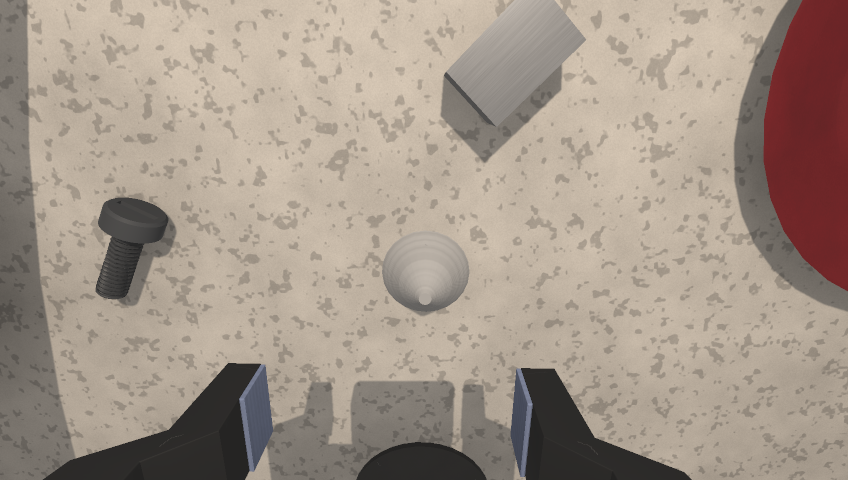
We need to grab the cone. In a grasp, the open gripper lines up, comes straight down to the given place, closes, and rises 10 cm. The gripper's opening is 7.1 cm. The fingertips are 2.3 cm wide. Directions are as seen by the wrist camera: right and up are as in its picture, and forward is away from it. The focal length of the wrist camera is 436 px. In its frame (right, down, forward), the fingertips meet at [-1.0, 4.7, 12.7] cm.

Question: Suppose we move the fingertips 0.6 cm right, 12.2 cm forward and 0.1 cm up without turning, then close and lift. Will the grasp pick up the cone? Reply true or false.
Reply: false

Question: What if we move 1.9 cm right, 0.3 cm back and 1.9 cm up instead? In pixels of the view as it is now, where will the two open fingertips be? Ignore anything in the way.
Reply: [331, 334] and [581, 338]

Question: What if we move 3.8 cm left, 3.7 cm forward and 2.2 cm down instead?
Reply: [204, 421] and [391, 424]
